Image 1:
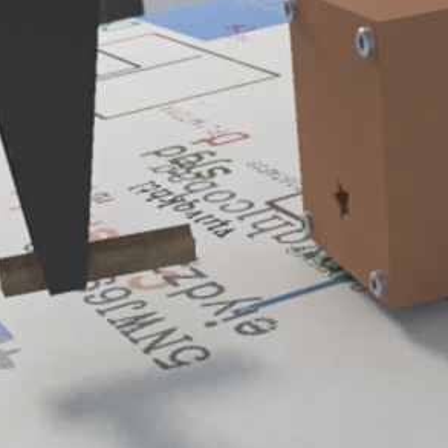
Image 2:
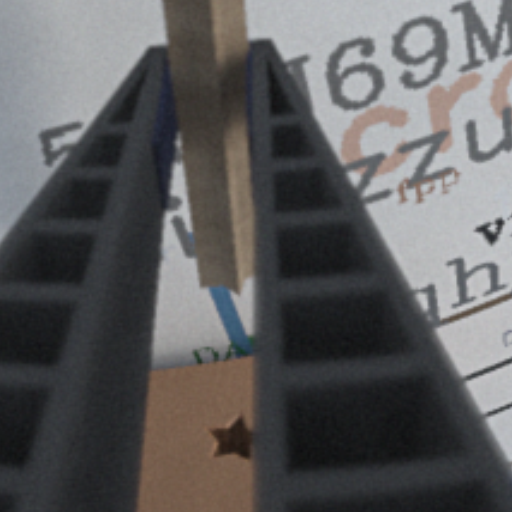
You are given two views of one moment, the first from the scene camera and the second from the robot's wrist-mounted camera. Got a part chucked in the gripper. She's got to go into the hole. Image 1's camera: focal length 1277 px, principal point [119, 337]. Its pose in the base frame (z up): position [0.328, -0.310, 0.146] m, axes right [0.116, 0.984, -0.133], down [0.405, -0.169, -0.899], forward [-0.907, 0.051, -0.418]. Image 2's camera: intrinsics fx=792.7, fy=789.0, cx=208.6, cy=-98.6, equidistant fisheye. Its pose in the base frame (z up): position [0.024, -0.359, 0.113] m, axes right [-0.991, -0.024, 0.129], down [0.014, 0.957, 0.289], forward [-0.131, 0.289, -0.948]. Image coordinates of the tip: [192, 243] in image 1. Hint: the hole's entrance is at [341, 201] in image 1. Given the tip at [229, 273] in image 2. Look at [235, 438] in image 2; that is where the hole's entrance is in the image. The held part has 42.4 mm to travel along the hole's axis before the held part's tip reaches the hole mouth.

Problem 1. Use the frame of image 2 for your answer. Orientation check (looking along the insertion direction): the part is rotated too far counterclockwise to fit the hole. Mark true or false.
False

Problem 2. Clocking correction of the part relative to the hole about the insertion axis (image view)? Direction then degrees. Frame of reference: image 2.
CCW 10 deg
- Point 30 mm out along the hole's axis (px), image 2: [222, 342]
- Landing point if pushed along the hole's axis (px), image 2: [245, 420]

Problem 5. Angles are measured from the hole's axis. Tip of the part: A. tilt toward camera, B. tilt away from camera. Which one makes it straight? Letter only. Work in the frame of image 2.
A

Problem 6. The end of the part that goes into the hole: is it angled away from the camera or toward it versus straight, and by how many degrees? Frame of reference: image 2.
Away from the camera, 2°

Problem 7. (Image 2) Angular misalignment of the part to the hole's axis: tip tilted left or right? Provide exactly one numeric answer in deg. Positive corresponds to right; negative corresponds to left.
0
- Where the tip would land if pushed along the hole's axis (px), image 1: [339, 211]

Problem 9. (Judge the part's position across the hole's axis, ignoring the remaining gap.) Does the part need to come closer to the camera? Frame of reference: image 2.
Yes.

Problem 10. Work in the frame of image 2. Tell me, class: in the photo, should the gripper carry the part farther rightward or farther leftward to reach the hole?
It should carry it farther leftward.
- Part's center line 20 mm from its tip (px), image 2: [219, 179]
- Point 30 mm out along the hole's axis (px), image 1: [237, 223]

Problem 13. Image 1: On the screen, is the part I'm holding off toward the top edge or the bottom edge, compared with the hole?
bottom

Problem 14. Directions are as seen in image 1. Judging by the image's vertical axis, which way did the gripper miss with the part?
Down
